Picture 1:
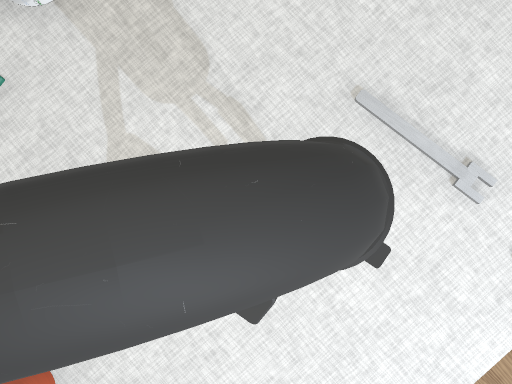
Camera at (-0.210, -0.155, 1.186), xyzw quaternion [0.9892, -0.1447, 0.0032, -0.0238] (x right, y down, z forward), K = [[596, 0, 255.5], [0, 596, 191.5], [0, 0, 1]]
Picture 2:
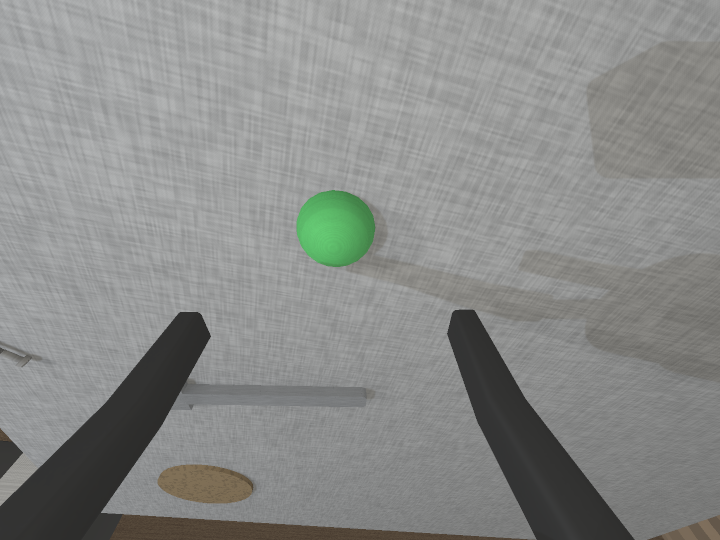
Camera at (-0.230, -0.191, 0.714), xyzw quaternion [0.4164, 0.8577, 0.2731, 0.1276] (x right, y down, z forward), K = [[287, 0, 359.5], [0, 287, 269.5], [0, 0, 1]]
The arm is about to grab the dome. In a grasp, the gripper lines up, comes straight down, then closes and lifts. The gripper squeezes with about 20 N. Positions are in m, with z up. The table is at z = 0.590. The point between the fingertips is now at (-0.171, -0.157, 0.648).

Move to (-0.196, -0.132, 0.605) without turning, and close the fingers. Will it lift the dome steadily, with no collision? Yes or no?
No
